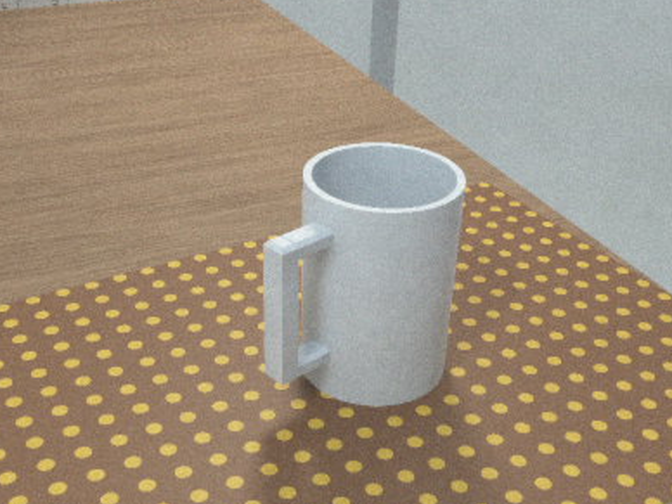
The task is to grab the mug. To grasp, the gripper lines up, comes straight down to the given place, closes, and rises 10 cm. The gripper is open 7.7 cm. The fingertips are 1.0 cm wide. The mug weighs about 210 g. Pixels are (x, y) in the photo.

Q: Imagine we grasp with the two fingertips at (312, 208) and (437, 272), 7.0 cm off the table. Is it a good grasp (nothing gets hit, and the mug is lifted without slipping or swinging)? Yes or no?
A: Yes
